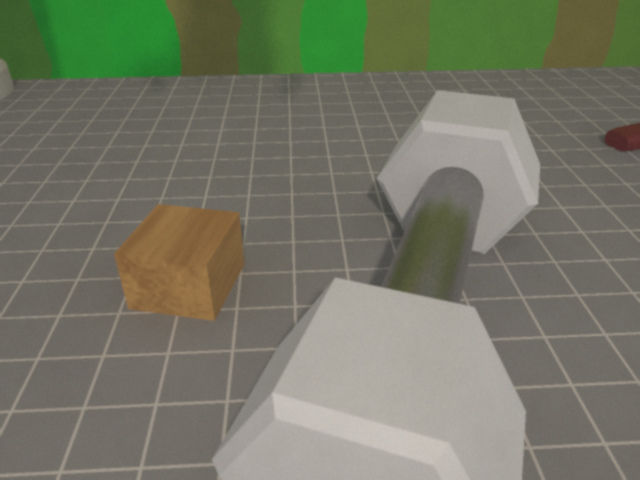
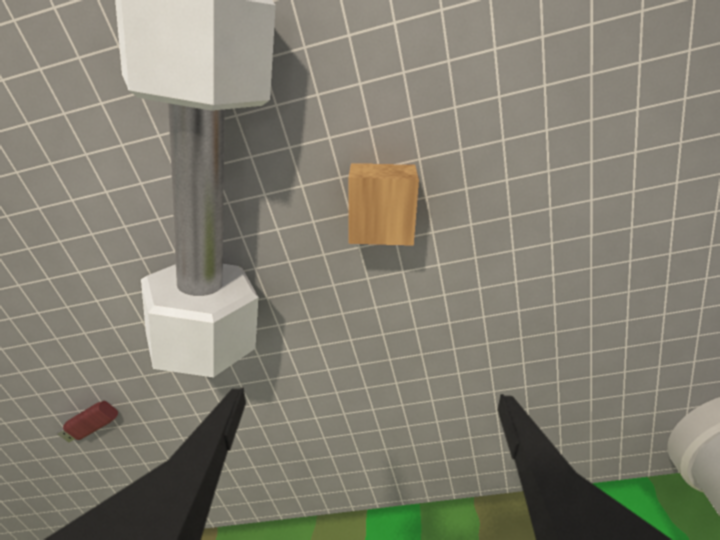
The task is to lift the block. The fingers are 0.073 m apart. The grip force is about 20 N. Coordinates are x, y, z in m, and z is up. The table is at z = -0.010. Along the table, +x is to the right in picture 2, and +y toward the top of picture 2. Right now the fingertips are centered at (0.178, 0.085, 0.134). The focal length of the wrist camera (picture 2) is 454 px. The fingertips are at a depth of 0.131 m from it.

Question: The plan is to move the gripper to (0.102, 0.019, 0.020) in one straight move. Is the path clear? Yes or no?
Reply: No

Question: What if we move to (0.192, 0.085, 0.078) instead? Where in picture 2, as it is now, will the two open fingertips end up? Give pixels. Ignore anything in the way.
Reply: (315, 293) and (501, 297)

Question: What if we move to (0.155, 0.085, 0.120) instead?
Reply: (184, 360) and (413, 366)
